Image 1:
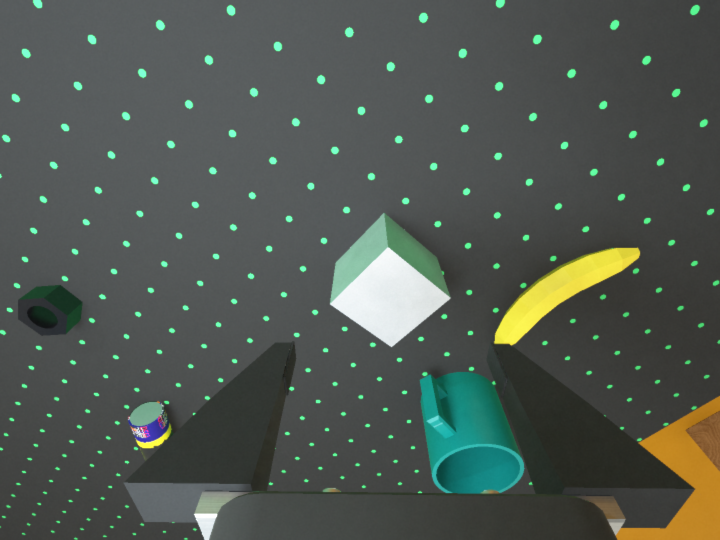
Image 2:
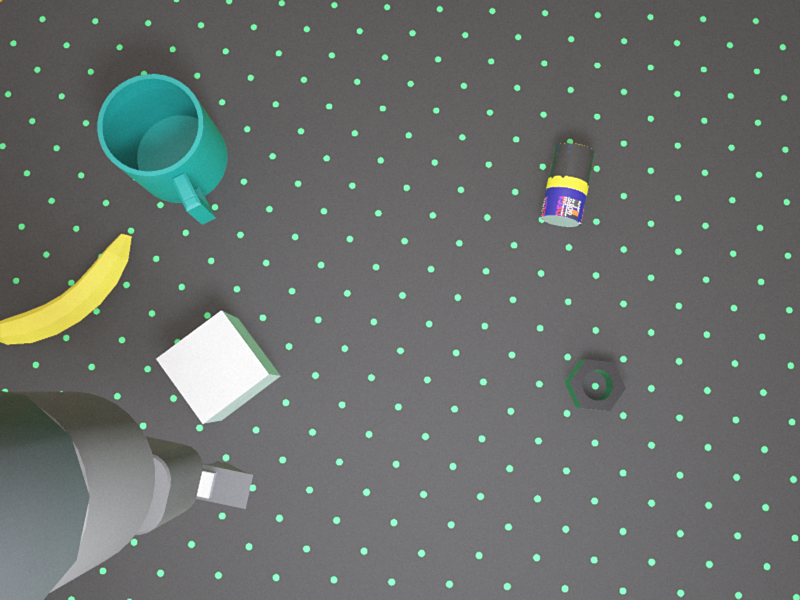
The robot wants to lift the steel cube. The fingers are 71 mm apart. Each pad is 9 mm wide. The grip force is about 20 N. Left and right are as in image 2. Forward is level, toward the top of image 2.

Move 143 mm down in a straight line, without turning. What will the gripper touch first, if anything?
Nothing
